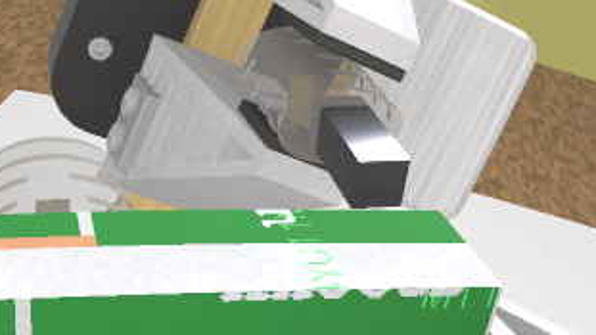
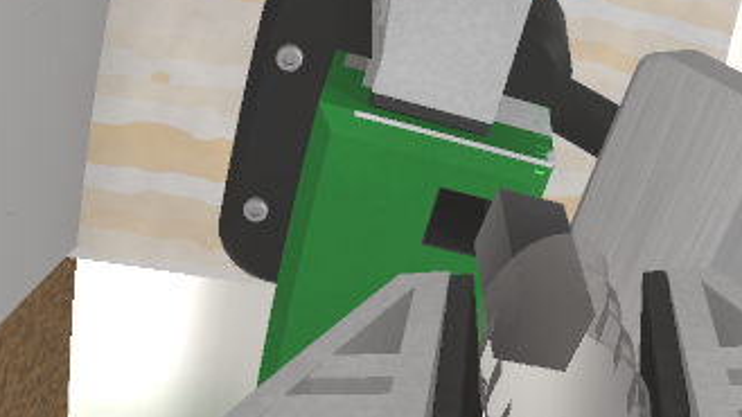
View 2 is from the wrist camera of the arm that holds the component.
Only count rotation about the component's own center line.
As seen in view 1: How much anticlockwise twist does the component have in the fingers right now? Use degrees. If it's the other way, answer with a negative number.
24
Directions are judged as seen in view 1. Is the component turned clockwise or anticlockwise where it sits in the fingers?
Anticlockwise
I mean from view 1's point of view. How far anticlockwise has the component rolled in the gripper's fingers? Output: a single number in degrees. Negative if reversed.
24
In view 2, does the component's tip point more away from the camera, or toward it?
Away
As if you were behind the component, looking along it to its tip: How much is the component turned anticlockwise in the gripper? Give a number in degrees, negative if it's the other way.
-24
